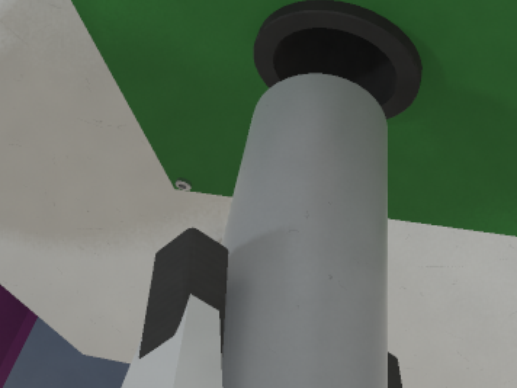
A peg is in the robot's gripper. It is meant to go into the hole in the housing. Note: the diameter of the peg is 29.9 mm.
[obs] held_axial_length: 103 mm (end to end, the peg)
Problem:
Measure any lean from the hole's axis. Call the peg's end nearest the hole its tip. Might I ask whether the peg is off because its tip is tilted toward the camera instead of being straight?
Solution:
No
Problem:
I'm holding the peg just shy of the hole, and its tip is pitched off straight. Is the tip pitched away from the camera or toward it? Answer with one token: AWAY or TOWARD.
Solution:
AWAY
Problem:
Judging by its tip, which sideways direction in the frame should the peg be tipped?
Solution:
Right
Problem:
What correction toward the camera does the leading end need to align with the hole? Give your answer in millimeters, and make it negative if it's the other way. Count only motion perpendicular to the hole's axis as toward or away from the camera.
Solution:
0.0
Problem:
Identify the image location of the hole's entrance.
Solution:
(334, 72)
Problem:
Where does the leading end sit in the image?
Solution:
(319, 122)
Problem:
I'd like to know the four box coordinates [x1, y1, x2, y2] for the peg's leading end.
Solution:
[262, 75, 378, 165]
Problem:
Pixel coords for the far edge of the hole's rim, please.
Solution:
(323, 108)
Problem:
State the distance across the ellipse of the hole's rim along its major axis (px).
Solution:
127 px
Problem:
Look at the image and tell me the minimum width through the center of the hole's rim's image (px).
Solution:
80 px
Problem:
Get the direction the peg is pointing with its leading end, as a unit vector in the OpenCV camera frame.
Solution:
[0.13, -0.54, 0.83]
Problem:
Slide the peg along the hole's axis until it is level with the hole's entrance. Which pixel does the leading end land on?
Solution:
(334, 72)
